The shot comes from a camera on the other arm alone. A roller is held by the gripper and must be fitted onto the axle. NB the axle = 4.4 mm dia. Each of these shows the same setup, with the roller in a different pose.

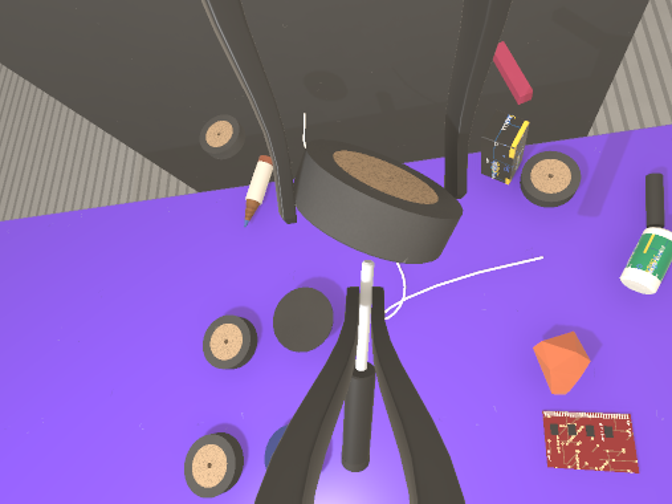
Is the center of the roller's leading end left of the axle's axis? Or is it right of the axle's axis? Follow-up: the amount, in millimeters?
left, 1.1 mm
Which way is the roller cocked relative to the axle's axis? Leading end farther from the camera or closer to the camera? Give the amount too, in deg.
farther, 3.9 degrees
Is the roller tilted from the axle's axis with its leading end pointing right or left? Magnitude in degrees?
left, 18.7 degrees
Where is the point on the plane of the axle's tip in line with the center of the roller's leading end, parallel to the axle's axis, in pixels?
[365, 261]
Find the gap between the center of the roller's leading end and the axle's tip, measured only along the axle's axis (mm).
15.7 mm

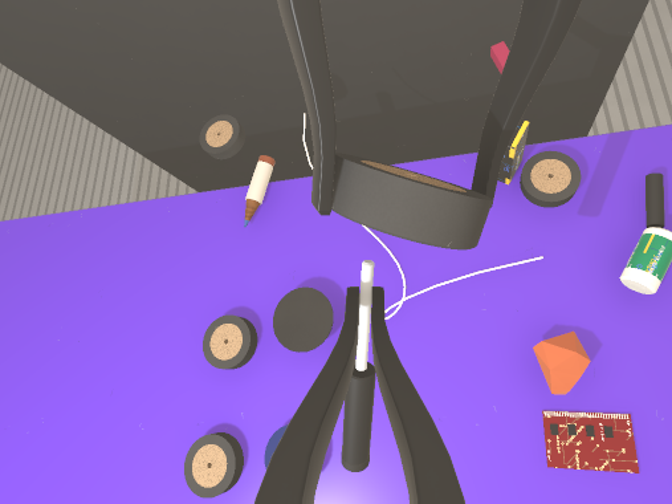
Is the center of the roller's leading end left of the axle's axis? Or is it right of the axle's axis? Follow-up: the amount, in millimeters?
right, 9.7 mm
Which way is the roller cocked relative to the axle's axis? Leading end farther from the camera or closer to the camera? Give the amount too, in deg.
closer, 7.8 degrees
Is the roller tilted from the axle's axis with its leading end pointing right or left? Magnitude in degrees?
left, 11.8 degrees
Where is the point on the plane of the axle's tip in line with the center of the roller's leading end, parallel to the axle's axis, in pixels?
[396, 261]
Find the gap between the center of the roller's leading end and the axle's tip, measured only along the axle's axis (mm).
14.9 mm

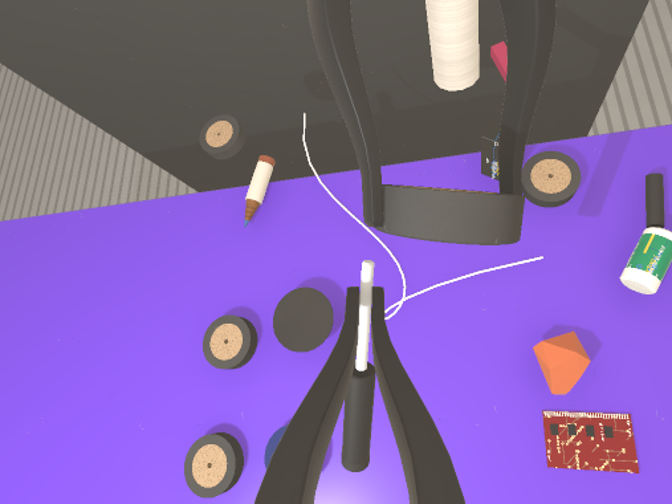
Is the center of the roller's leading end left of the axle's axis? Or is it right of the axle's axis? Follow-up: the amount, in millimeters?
right, 26.5 mm
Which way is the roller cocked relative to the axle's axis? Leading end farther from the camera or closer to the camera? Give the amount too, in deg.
closer, 12.3 degrees
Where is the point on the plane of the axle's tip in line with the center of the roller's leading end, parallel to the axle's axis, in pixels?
[442, 251]
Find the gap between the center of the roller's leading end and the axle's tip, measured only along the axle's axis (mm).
7.4 mm

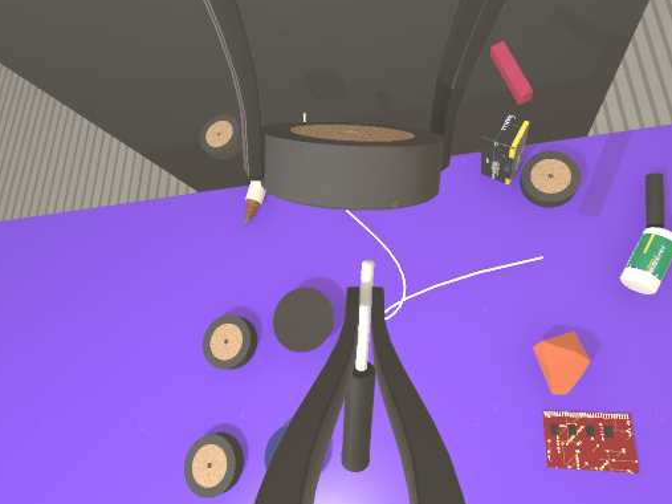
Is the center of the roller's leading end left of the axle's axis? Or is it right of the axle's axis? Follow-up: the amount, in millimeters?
left, 7.1 mm
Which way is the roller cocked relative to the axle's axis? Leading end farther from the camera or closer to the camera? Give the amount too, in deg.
farther, 0.2 degrees
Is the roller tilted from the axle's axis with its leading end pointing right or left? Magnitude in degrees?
right, 0.6 degrees
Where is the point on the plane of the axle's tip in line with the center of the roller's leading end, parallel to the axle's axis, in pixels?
[347, 269]
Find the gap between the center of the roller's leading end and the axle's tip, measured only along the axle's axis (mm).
28.7 mm

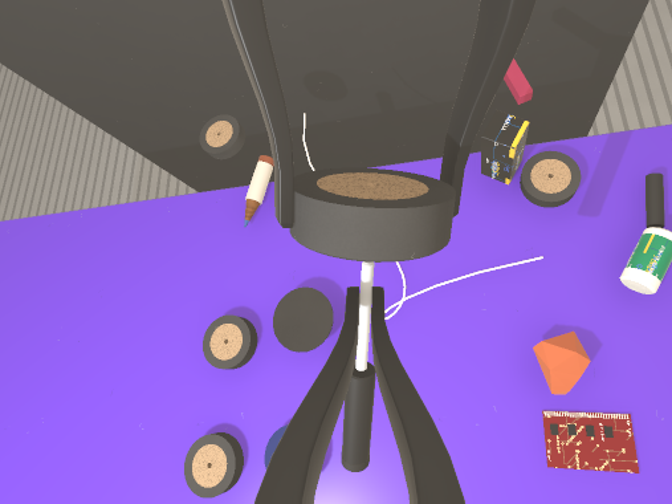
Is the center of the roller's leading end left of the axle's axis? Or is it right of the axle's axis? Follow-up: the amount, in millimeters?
left, 0.1 mm
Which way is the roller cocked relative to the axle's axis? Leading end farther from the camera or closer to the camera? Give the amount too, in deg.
closer, 0.1 degrees
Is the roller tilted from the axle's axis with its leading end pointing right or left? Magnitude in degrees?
right, 0.4 degrees
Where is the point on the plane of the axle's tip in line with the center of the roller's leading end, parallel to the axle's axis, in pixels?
[368, 261]
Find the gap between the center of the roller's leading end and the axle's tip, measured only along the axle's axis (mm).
11.3 mm

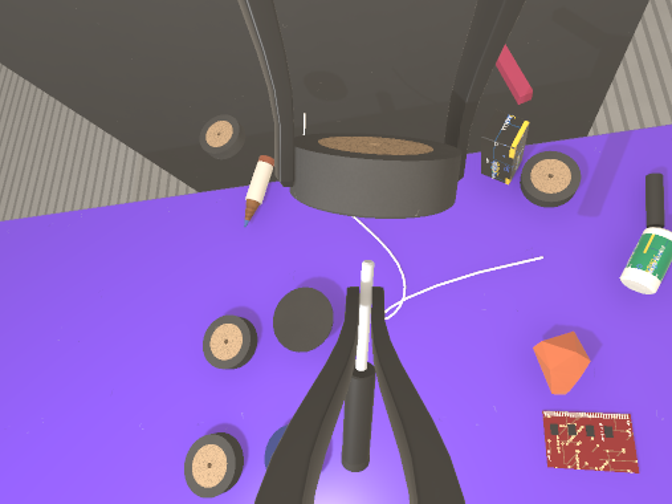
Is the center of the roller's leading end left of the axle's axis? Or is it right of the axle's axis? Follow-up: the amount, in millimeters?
0.0 mm
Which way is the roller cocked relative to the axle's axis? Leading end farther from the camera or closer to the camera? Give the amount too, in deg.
0.0 degrees
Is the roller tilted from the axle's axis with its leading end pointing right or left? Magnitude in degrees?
0.0 degrees
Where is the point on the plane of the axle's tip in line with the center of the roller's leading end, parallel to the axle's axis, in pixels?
[368, 261]
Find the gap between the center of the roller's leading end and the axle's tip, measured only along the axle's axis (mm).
24.3 mm
